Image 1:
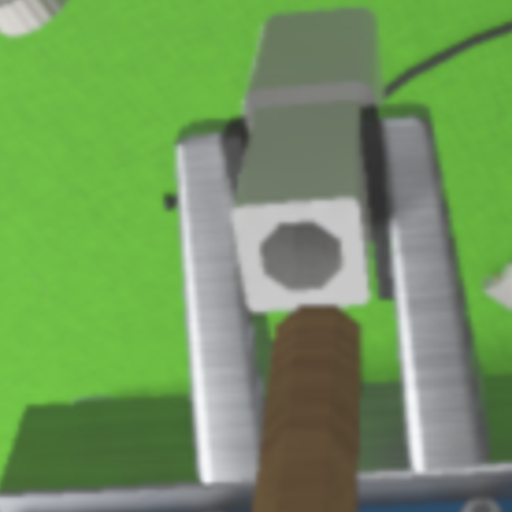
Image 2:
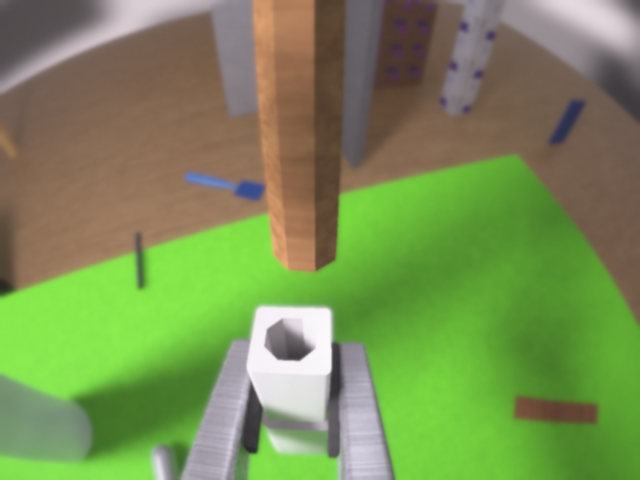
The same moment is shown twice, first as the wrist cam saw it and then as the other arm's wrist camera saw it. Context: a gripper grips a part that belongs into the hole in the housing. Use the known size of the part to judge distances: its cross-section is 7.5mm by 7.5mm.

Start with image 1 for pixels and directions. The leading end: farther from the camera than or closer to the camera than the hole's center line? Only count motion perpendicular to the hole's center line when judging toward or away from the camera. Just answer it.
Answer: closer
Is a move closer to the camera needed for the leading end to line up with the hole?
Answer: no
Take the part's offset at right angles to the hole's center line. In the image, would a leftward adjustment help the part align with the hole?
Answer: Yes
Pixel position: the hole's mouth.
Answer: [301, 256]
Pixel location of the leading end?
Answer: [319, 336]
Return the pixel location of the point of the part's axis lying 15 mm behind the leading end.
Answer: [310, 449]
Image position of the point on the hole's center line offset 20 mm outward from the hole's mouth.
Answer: [287, 379]
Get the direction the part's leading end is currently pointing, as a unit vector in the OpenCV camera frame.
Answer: [0.01, -0.64, 0.77]
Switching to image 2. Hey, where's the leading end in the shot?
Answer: [306, 252]
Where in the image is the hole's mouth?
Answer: [290, 338]
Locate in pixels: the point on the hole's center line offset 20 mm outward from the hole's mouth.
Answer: [279, 241]
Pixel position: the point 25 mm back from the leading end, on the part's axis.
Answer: [301, 35]
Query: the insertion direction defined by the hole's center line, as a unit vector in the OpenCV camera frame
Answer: [0.00, 0.77, 0.64]
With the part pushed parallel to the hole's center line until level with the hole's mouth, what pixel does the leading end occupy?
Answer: [309, 328]
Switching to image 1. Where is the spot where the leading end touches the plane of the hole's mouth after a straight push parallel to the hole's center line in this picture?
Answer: [327, 237]
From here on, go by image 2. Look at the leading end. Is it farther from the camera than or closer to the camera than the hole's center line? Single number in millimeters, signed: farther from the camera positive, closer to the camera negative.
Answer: +2
